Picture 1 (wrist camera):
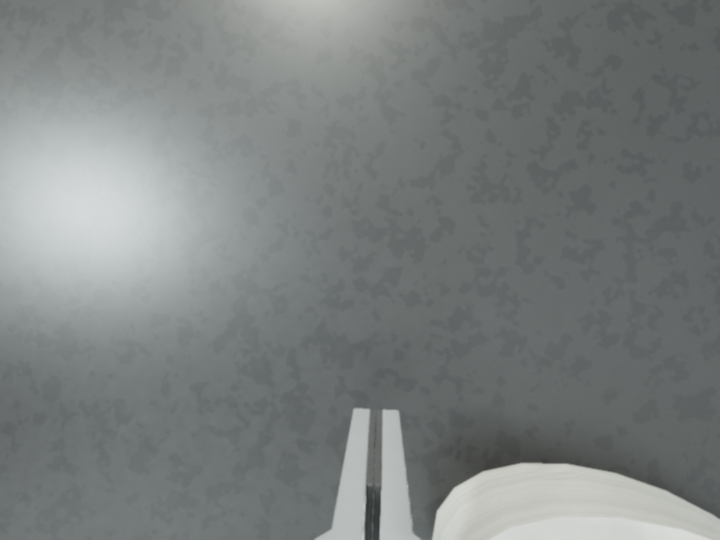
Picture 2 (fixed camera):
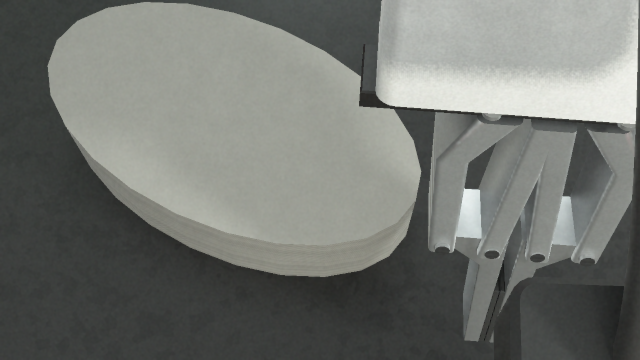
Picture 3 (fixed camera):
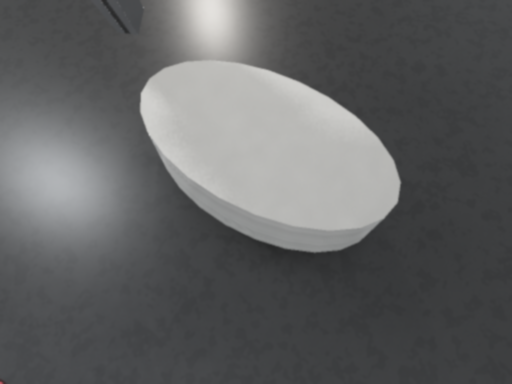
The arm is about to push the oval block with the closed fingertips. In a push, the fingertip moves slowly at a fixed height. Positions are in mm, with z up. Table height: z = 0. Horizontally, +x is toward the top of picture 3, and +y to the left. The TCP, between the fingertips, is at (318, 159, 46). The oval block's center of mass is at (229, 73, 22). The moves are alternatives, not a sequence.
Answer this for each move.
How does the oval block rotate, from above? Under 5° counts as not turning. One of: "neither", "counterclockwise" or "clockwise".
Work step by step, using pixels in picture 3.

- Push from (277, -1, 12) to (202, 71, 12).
Center of mass: (261, 154)
Path: (366, 102) to (264, 202)
Looking along the push, its line passes 21 mm left of the center of mass.
Pushing on the left turns it clockwise.
Answer: clockwise

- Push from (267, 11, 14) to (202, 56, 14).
Center of mass: (261, 154)
Path: (352, 112) to (290, 200)
Looking along the push, its line passes 30 mm left of the center of mass.
Pushing on the left turns it clockwise.
Answer: clockwise

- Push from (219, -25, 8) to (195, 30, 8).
Center of mass: (261, 154)
Path: (413, 180) to (331, 215)
Looking along the push, its line passes 48 mm left of the center of mass.
Pushing on the left turns it clockwise.
Answer: clockwise

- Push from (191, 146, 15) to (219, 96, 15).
Center of mass: (261, 154)
Path: (138, 216) to (224, 175)
Looking along the push, its line passes 2 mm left of the center of mass.
That leaves almost no lever to turn it.
Answer: neither
